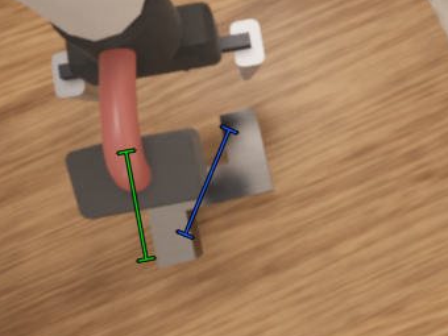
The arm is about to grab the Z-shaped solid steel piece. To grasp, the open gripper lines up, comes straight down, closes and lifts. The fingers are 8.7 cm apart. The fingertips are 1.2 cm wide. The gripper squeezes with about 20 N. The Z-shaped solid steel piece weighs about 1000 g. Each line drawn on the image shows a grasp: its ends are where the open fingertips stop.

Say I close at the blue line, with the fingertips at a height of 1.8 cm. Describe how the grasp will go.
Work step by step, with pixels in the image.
Open fingertips: [185, 234] and [229, 129]
Way in: a finger hits the Z-shaped solid steel piece at [221, 123].
Answer: A finger hits the Z-shaped solid steel piece on the way in.
